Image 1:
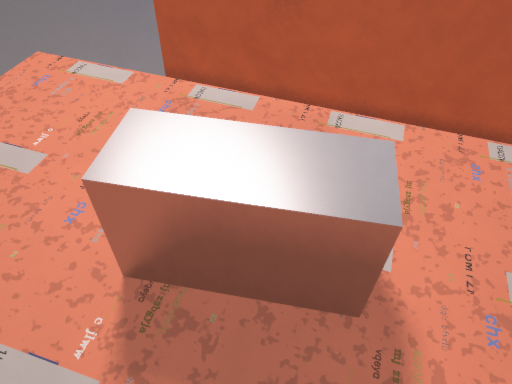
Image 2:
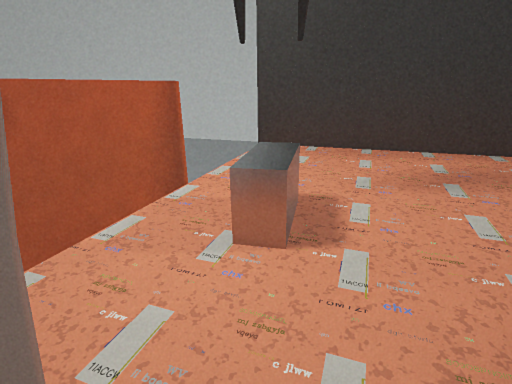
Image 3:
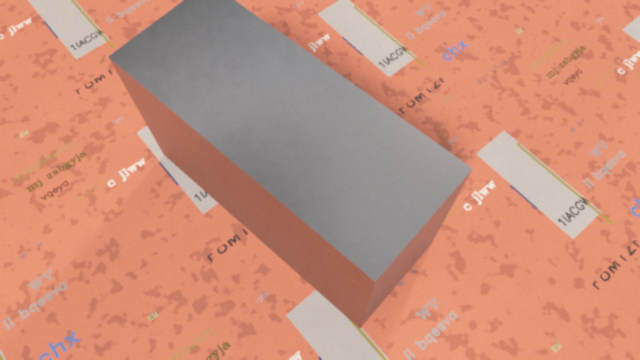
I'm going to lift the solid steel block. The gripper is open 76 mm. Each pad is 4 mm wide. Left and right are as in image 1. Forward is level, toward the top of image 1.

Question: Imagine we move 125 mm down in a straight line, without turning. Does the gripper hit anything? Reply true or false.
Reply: false
